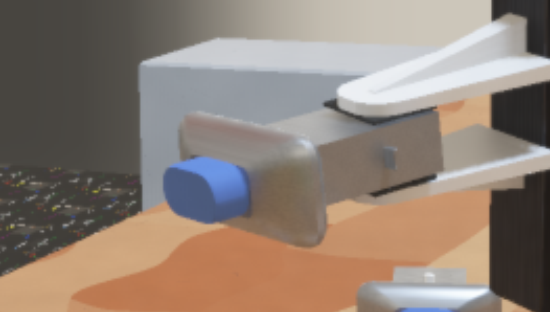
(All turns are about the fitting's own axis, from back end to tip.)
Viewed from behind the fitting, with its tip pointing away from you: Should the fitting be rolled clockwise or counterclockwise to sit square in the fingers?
Counterclockwise
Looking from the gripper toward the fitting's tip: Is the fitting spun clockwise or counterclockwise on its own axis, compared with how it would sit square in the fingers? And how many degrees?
Clockwise, 7 degrees
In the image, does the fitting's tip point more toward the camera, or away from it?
Toward
